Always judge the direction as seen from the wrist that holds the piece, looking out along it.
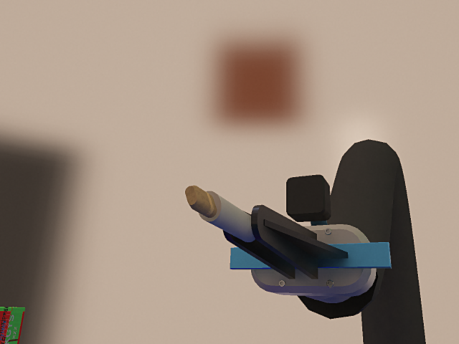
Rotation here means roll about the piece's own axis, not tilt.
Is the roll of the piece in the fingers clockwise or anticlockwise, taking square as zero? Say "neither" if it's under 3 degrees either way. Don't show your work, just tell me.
Clockwise
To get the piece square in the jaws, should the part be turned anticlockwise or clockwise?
Anticlockwise
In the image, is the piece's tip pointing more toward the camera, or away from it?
Toward
